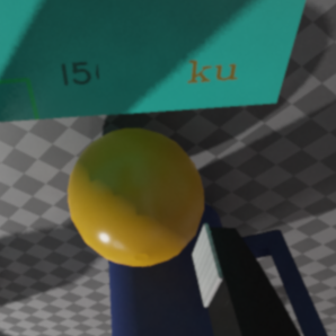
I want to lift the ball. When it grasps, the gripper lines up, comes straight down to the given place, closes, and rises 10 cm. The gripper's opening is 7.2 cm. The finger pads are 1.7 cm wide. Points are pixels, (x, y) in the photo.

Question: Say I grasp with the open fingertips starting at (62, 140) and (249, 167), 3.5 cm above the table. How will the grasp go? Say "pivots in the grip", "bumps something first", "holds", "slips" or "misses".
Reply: slips
